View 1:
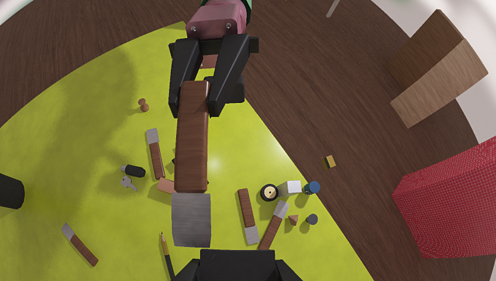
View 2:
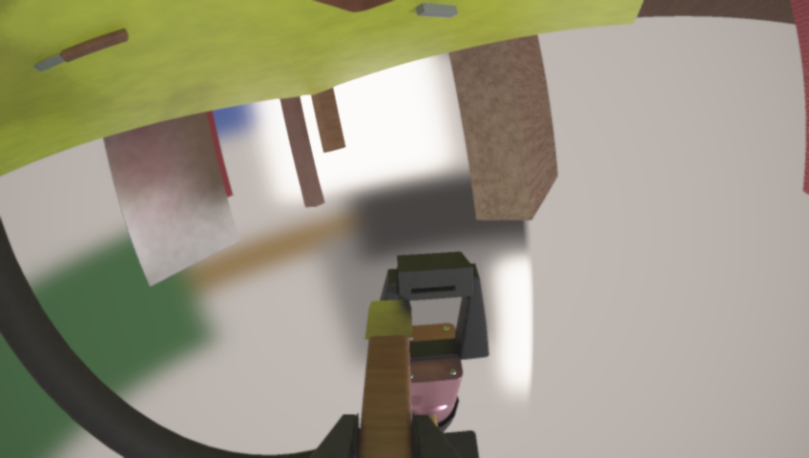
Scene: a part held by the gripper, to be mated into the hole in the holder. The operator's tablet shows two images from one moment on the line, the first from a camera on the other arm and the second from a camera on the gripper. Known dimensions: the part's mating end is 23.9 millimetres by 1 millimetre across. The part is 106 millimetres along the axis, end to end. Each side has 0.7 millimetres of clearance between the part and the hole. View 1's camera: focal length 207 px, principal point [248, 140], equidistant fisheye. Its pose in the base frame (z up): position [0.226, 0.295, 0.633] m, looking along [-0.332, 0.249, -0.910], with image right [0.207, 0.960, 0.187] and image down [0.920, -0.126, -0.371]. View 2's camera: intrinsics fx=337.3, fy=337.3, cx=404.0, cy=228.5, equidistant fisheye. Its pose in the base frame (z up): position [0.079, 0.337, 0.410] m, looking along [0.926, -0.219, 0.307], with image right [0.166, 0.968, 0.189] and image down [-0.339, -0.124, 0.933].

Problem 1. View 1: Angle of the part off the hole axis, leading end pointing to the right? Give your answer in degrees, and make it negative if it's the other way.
3

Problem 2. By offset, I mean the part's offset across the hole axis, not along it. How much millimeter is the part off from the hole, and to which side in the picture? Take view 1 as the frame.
25 mm to the left

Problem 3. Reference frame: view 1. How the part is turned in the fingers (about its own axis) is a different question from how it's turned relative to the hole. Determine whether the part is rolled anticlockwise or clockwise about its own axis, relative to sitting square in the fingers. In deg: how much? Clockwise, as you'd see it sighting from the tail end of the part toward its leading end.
5° anticlockwise

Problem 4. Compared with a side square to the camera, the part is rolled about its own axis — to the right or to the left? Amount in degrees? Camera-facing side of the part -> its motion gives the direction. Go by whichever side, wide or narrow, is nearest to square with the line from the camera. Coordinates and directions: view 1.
13° left

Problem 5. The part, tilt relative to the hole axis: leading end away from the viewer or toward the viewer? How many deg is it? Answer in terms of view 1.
14° away

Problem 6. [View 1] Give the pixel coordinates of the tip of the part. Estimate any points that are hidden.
[191, 247]

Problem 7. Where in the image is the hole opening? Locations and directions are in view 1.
[234, 250]

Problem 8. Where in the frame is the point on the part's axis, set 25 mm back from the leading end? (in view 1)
[190, 206]

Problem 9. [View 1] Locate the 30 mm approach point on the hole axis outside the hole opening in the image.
[234, 203]

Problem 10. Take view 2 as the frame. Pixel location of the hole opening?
[433, 289]

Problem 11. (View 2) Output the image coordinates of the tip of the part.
[390, 300]

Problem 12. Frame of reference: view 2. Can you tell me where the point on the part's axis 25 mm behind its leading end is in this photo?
[389, 329]

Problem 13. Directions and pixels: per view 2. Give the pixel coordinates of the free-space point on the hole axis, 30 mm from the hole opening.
[440, 311]

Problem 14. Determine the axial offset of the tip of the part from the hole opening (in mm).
1

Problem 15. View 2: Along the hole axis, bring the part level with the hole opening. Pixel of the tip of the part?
[390, 300]

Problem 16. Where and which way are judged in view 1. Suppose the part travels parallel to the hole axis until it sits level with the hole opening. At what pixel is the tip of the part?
[191, 248]

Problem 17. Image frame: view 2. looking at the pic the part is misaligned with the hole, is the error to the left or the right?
to the left

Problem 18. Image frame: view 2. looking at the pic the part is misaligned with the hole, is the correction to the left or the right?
to the right
